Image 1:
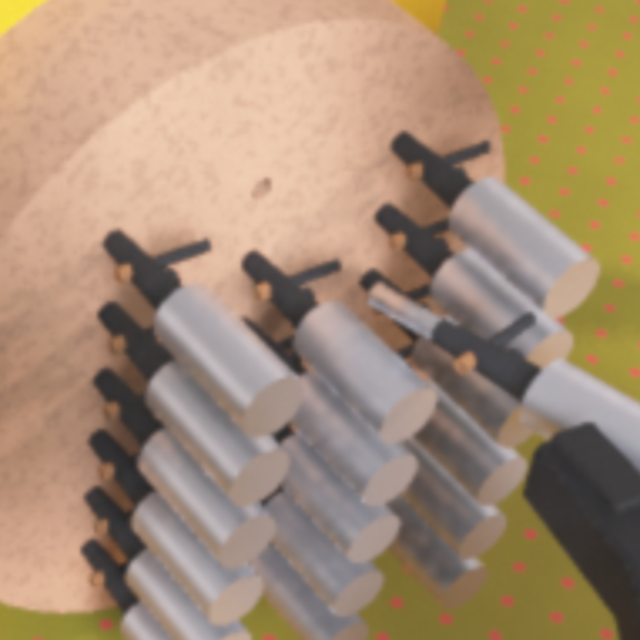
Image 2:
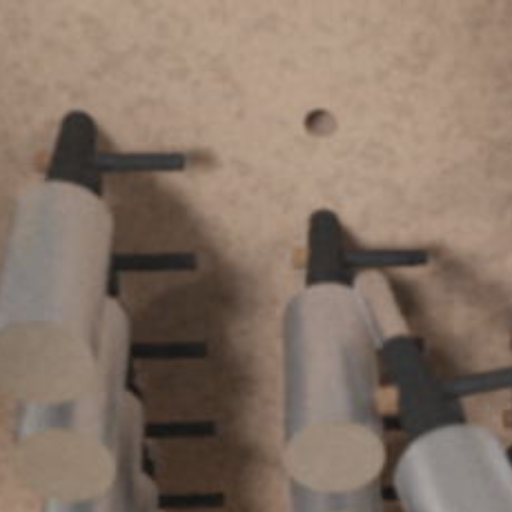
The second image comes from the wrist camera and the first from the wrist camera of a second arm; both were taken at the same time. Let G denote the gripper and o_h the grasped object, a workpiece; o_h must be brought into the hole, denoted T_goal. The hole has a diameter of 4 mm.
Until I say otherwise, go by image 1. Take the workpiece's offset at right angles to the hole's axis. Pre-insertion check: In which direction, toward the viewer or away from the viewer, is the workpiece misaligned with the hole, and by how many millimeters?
Away from the viewer, 6 mm

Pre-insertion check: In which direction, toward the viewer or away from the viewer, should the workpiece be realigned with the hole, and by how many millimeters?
Toward the viewer, 6 mm

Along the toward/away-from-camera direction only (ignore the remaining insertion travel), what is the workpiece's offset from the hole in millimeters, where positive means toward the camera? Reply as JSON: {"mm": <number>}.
{"mm": -6}

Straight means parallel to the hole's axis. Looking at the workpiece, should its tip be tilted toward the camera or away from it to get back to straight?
away

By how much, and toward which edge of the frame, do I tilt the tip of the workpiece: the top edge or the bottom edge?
11° toward the top edge

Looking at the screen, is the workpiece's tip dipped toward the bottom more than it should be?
Yes
